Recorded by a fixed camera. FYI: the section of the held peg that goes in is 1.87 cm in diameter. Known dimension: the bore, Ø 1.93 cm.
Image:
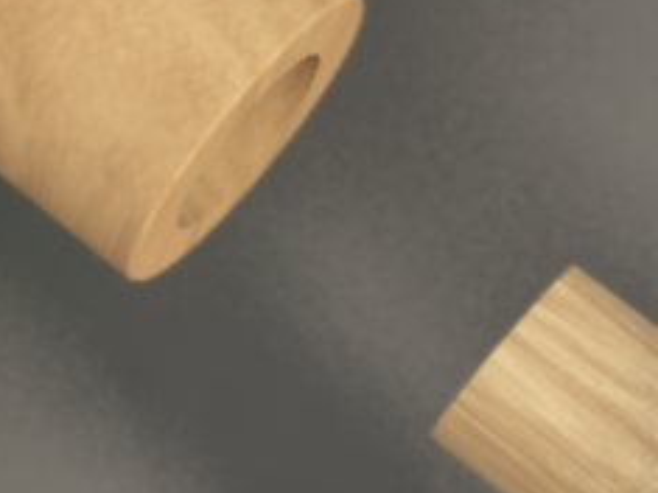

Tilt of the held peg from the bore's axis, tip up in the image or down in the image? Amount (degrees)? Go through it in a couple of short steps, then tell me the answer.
Tip at [502, 351]
10 mm back along its center line: [599, 427]
If it were straight, that would be at [599, 427]
The difference has a component of 0.0 px down in the image
At about 12.15 px/mm, that's 0.0 / 12.15 = 0.0 mm
Its back end leans asin(0.0 / 10) = 0° that way
Answer: 0°
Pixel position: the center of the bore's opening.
[248, 142]
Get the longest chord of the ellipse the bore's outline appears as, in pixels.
221 px
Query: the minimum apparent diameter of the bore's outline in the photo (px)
40 px
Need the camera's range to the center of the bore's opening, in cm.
21.3 cm
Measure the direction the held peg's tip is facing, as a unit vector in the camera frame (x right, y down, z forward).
[-0.72, -0.62, 0.29]
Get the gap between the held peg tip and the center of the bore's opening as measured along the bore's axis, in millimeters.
28.0 mm
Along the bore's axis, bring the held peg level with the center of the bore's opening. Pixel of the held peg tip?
[243, 151]
